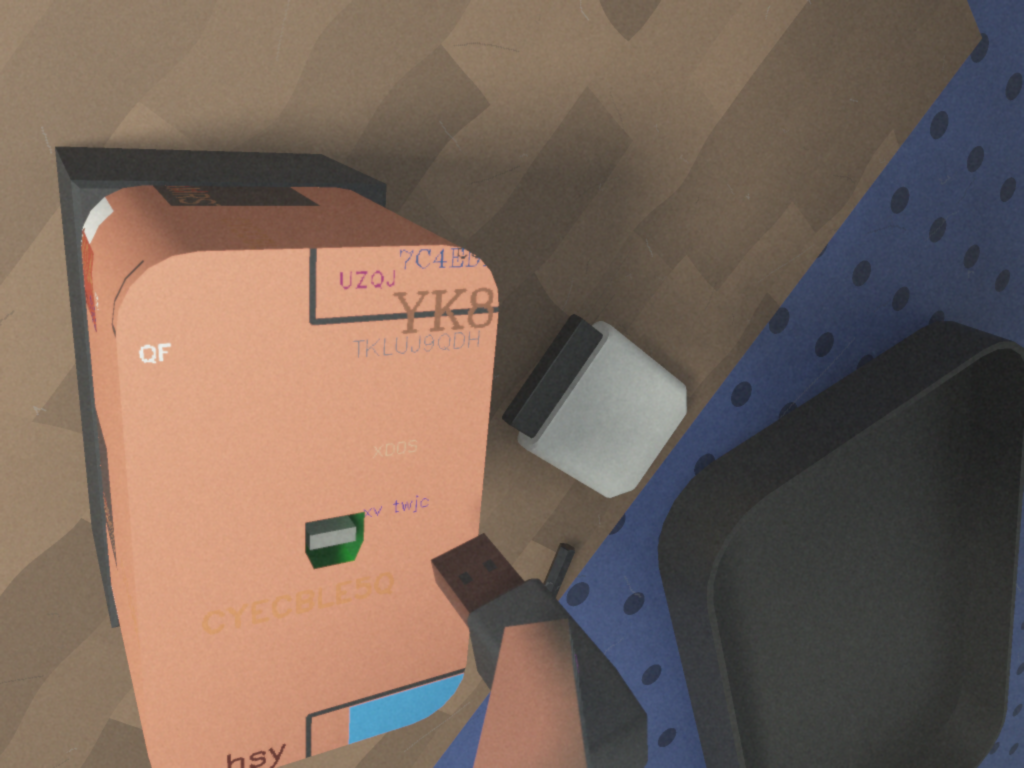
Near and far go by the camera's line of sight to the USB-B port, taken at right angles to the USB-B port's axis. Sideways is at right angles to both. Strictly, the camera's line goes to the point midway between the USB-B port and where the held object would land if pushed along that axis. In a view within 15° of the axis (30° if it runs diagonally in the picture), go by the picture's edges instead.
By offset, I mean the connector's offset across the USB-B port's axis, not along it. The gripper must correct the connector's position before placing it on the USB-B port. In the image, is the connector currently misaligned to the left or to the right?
To the right
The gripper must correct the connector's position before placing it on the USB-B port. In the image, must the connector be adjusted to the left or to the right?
To the left
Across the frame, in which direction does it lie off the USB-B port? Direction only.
right
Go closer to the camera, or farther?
Closer.
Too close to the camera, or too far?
Too far.
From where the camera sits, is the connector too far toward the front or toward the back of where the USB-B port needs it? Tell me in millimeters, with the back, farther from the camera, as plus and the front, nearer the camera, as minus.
+8.0 mm
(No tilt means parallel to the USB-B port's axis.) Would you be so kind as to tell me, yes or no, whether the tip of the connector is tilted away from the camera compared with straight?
No
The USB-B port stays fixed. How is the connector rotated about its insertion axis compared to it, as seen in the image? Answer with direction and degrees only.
counterclockwise 17 degrees
